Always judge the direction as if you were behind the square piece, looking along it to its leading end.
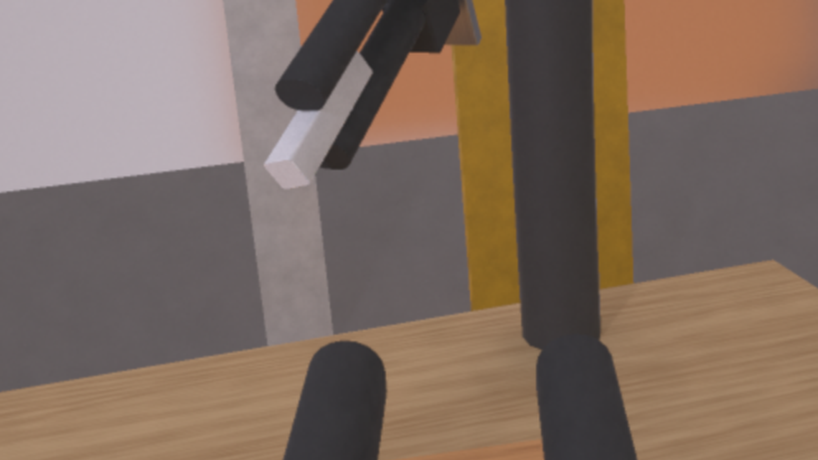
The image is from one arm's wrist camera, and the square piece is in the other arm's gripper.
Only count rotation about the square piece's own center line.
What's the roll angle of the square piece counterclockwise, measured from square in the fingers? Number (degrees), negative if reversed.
-18
